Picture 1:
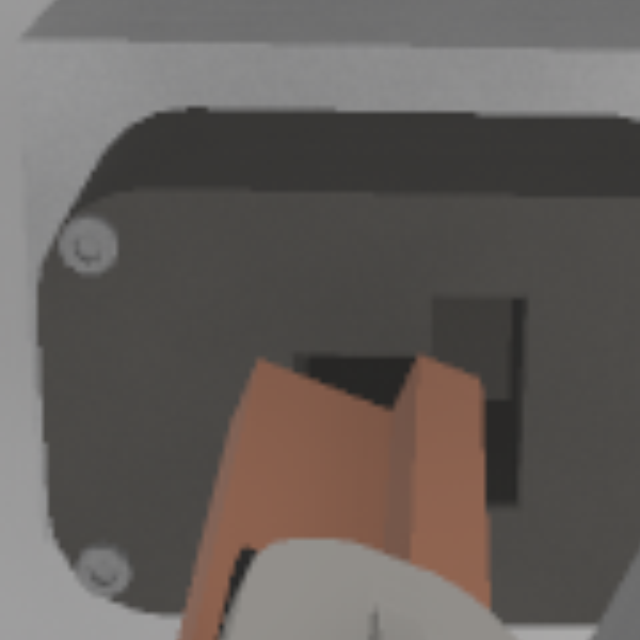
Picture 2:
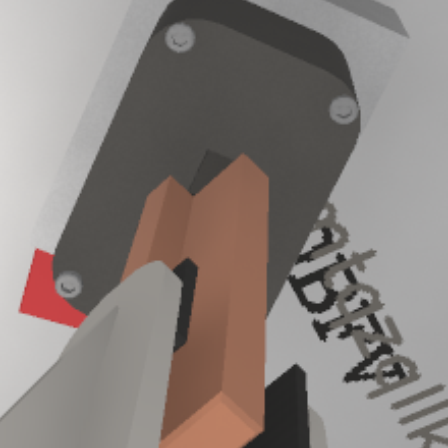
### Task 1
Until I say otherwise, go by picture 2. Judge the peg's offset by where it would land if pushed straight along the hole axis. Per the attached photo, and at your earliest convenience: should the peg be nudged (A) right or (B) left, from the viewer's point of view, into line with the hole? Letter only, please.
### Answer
B
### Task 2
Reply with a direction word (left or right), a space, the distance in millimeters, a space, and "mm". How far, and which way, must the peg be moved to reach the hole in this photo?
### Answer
left 1.9 mm
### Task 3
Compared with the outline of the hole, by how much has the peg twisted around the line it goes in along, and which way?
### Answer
Clockwise, 22°.
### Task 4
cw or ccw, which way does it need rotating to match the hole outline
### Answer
ccw
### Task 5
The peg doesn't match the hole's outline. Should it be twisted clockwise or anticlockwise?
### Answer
anticlockwise
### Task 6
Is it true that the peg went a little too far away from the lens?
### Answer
No
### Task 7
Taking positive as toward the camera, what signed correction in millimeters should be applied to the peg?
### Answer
-5.4 mm
